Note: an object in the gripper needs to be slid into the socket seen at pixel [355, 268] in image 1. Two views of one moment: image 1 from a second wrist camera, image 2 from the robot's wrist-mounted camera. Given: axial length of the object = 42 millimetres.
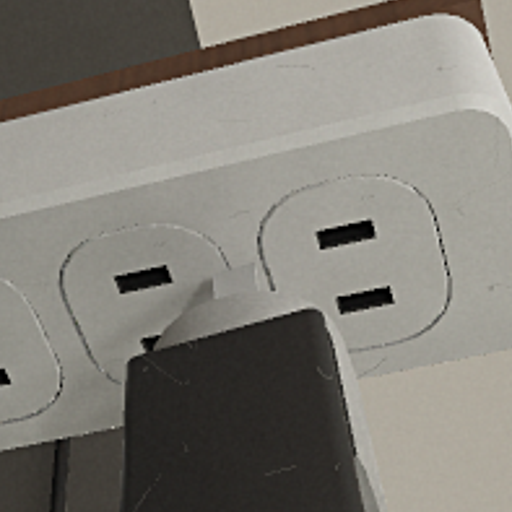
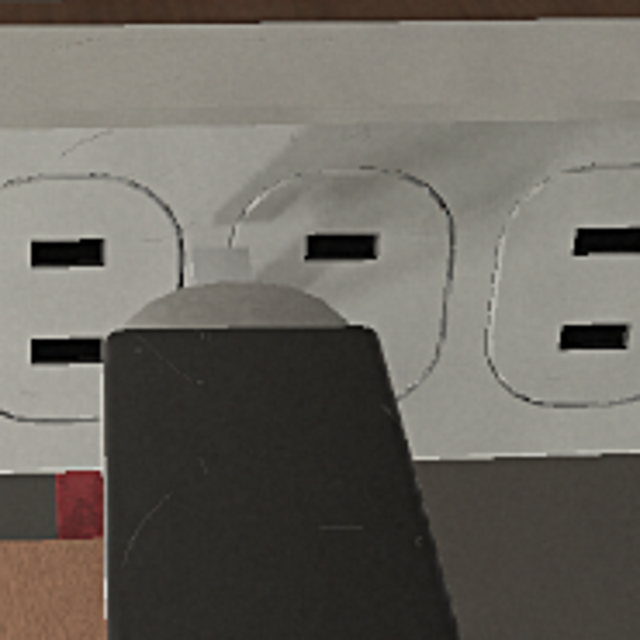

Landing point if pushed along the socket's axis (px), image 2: (216, 291)
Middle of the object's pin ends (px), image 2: (218, 299)
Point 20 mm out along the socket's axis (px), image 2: (77, 409)
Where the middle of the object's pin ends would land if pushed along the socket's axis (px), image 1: (247, 297)
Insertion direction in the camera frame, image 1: [0.03, -0.52, 0.86]
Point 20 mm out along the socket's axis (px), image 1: (370, 362)
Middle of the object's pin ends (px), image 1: (247, 304)
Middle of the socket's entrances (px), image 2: (67, 303)
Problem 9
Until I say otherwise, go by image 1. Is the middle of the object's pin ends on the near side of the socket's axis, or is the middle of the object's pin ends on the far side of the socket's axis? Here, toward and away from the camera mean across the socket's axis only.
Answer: Far side
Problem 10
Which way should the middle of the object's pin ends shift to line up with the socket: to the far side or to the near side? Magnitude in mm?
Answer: Near side, 3.8 mm
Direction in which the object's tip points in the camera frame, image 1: [-0.01, -0.44, 0.90]
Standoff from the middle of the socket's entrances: 1.7 mm
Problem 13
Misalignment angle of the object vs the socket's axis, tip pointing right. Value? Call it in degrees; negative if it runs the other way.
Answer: -2.8
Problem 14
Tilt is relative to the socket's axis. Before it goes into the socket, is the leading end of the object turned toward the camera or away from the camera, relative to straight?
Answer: away
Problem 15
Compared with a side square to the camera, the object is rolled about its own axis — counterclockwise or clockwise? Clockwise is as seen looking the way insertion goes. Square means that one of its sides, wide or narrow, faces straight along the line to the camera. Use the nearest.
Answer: Counterclockwise
